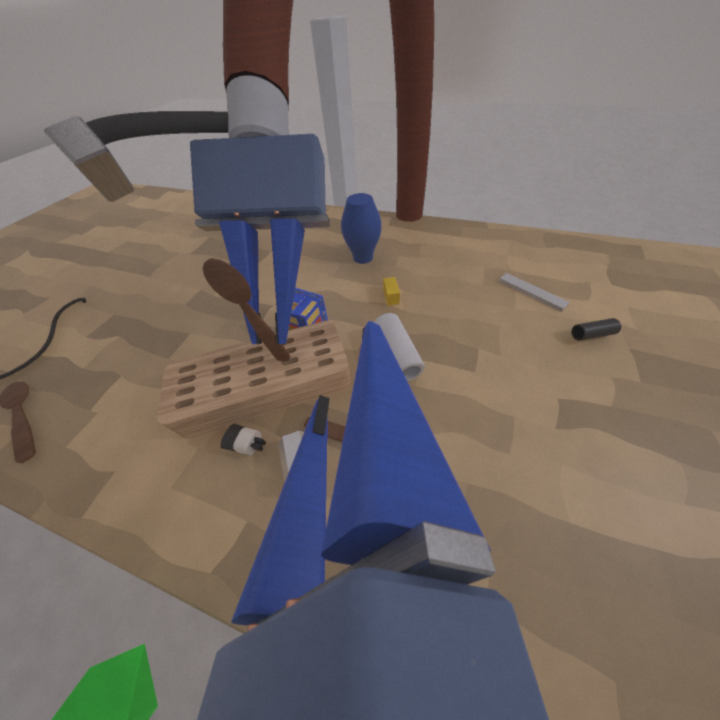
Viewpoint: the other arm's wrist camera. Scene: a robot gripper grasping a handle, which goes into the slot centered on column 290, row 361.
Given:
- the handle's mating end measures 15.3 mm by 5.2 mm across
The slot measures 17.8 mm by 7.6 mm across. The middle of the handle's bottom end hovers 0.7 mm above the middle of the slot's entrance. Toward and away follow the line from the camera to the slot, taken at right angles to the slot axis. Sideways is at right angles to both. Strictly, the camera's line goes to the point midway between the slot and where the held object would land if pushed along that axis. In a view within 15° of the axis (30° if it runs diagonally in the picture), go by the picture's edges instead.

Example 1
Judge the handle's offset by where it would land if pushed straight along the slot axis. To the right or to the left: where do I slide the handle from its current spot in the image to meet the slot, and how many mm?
To the right, 4 mm

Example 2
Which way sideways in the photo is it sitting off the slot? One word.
left

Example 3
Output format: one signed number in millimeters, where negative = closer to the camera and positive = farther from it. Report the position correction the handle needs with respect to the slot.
-4

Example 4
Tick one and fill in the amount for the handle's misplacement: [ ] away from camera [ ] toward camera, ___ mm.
Away from camera, 4 mm

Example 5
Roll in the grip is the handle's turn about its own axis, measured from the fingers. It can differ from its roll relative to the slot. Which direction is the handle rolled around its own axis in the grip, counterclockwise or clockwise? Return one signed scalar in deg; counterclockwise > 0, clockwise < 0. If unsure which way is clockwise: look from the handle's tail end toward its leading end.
4

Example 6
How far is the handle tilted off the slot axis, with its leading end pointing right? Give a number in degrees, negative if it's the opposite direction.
7

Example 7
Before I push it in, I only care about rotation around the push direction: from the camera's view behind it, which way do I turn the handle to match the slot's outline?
Counterclockwise
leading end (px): (285, 360)
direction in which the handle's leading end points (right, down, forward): [0.16, 0.56, 0.81]
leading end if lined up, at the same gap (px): (289, 360)
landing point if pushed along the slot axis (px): (285, 360)
